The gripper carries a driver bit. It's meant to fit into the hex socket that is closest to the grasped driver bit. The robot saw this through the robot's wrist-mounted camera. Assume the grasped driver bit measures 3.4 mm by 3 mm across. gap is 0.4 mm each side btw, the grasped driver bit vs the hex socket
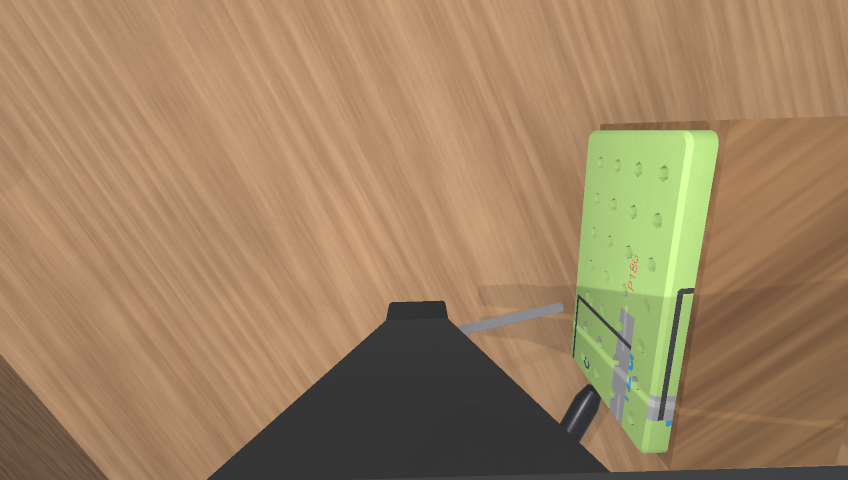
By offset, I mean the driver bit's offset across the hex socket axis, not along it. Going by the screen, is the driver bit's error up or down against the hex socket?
The error is up on the screen.
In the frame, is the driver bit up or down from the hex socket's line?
It's up from the line in the frame.
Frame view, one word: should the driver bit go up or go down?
down
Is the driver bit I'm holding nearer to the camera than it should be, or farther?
It's nearer than it should be.
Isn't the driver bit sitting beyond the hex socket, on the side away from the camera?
No
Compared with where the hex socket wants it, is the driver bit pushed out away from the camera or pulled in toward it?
Pulled in
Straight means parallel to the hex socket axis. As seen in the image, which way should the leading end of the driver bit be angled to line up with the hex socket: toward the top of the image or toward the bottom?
bottom
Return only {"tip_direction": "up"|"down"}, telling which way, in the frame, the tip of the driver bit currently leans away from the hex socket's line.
{"tip_direction": "up"}
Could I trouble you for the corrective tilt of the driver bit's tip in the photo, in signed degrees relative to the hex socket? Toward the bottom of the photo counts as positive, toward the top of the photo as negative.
+11°
